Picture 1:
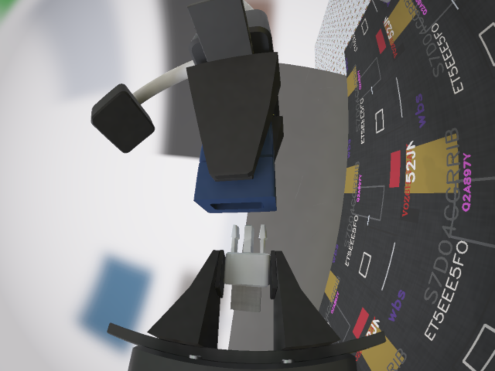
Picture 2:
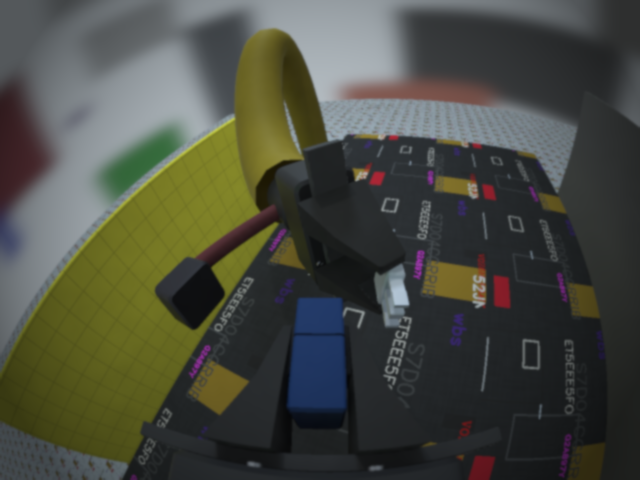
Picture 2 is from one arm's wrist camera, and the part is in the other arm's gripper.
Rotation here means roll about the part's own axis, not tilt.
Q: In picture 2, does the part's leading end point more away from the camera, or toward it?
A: Toward
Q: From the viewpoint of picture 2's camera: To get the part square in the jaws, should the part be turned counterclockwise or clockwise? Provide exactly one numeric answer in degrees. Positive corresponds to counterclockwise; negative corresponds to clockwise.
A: 12
